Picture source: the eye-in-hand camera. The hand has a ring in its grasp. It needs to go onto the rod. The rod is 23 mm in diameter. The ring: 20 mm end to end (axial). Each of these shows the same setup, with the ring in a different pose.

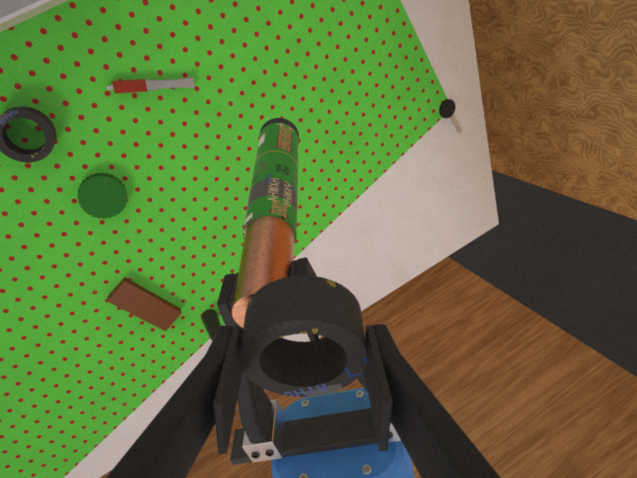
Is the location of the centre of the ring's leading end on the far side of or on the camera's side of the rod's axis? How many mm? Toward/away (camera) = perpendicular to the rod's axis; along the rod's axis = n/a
camera's side, 3 mm
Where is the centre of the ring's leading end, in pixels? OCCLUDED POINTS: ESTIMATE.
(303, 316)
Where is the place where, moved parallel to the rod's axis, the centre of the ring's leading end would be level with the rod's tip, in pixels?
(303, 309)
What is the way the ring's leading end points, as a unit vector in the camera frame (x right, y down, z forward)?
[-0.03, -0.63, 0.78]

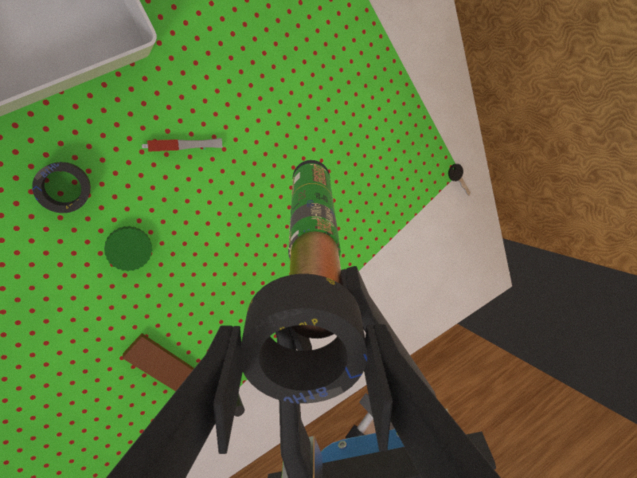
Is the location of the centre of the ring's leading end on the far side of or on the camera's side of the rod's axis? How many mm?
far side, 1 mm
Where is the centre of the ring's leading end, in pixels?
(303, 320)
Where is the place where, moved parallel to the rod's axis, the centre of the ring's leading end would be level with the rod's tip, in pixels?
(303, 317)
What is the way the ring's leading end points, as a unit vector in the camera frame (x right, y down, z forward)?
[-0.02, -0.48, 0.87]

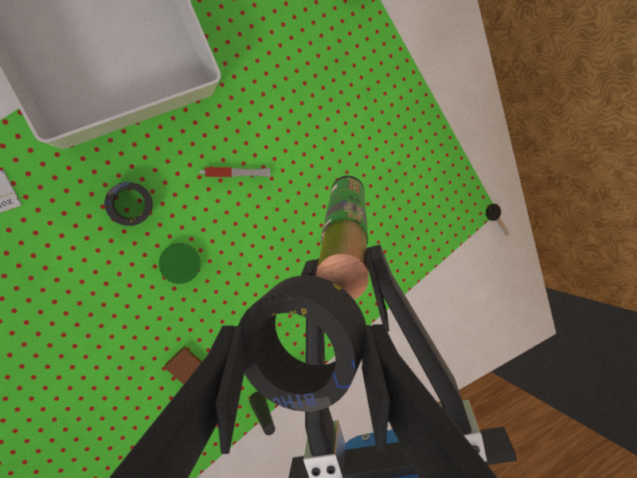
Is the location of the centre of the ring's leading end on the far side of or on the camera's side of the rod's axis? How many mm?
far side, 9 mm
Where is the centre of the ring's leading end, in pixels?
(311, 329)
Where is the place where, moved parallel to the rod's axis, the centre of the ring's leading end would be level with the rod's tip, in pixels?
(317, 294)
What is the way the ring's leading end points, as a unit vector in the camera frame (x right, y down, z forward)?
[0.31, -0.24, 0.92]

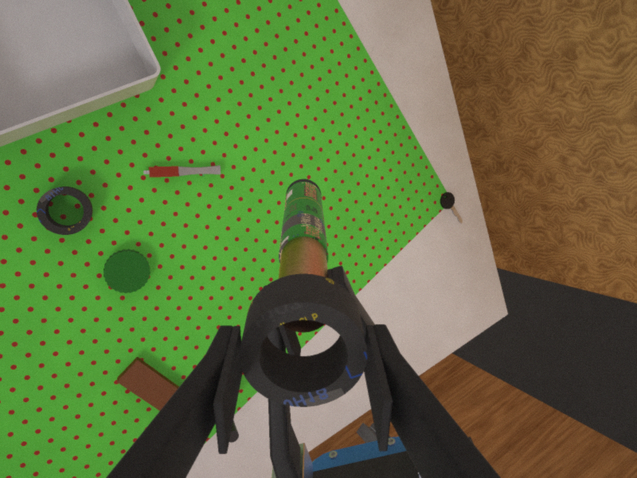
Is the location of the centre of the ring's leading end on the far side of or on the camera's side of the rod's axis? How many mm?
0 mm
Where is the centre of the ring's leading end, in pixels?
(303, 323)
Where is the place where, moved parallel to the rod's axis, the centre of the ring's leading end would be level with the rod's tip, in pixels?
(303, 308)
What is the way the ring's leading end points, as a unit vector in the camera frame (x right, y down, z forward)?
[-0.03, -0.39, 0.92]

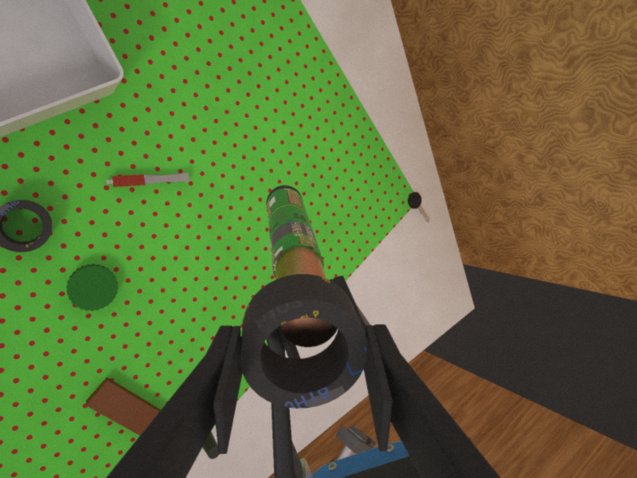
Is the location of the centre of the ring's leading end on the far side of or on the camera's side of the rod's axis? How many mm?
camera's side, 2 mm
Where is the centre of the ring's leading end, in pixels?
(300, 325)
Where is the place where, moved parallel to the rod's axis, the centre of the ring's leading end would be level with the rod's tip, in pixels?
(299, 320)
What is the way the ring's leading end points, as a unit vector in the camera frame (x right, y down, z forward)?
[-0.12, -0.34, 0.93]

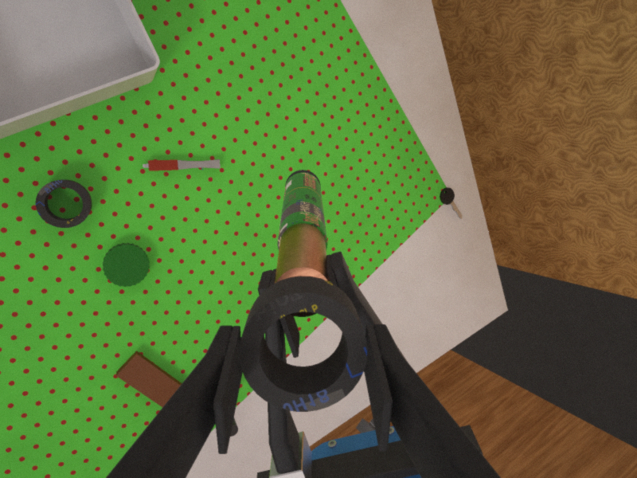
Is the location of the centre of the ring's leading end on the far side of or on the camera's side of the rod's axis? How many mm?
far side, 9 mm
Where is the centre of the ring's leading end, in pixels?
(303, 330)
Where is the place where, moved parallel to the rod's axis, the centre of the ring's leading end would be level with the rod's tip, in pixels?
(303, 311)
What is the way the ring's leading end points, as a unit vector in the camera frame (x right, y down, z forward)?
[-0.04, -0.20, 0.98]

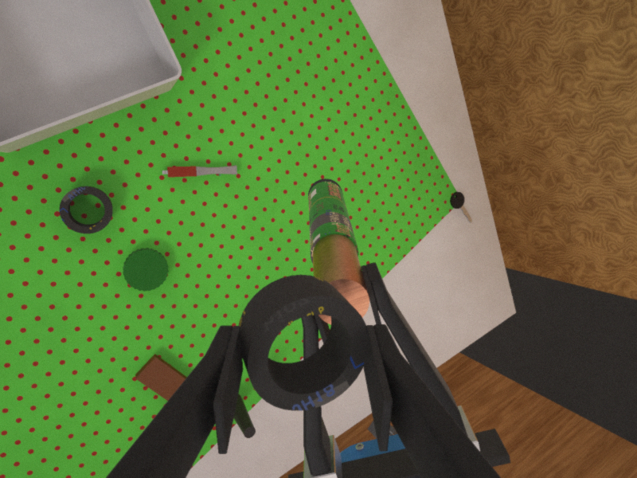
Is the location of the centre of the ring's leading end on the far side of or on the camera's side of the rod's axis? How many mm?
camera's side, 1 mm
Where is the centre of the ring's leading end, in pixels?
(294, 327)
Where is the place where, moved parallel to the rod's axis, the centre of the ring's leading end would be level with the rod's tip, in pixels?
(295, 303)
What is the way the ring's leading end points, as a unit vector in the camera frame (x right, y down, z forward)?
[-0.33, -0.28, 0.90]

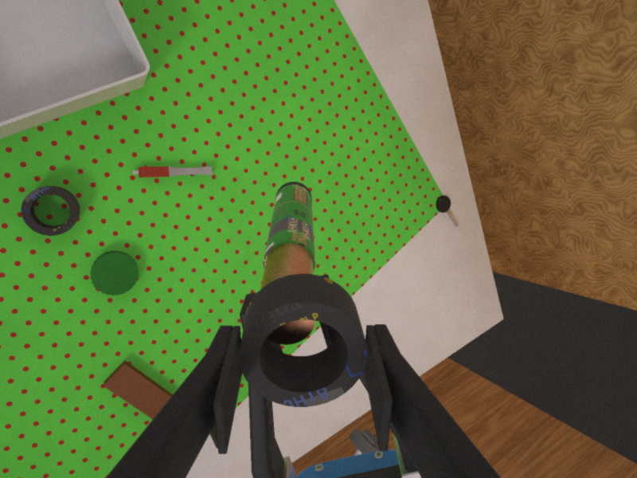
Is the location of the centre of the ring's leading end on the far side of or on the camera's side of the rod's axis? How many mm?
0 mm
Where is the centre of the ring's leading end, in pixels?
(302, 323)
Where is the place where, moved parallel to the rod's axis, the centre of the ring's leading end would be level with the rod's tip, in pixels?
(302, 320)
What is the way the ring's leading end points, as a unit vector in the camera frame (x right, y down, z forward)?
[-0.07, -0.39, 0.92]
